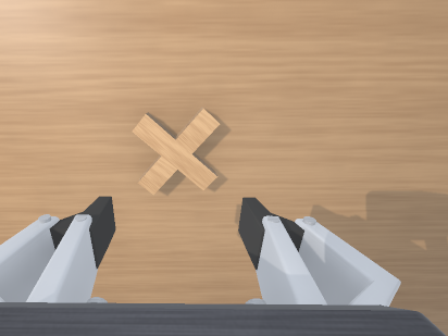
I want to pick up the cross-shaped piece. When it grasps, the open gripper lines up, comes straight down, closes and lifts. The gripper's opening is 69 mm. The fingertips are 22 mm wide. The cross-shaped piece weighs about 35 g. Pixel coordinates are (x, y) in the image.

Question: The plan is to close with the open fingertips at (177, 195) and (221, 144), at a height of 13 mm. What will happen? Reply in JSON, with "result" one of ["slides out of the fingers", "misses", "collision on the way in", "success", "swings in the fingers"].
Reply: {"result": "success"}
